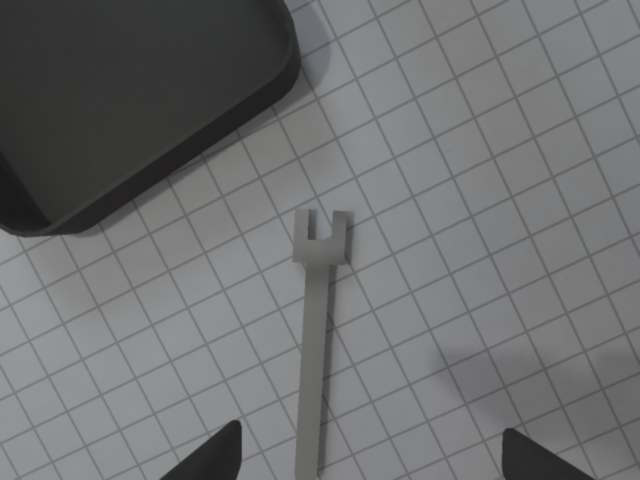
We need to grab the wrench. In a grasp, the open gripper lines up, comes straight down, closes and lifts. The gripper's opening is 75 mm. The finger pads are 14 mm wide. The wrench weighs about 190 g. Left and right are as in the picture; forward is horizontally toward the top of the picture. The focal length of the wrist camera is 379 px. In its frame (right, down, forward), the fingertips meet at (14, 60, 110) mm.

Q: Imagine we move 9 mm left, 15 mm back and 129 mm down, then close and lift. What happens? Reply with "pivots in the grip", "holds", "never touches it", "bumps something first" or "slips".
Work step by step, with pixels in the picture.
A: Open fingertips: (278, 344) and (397, 346)
Their height above the table: 5 mm
Way in: clear.
The fingers overlap it by 4 mm from their tips.
Width at the pads: 15 mm
Once gripped, the pads press on it head-on.
Weight: about 190 g
Center of mass: (314, 333), 7 mm horizontally from the middle of where it's gripped
The pads can hold that.
Answer: holds
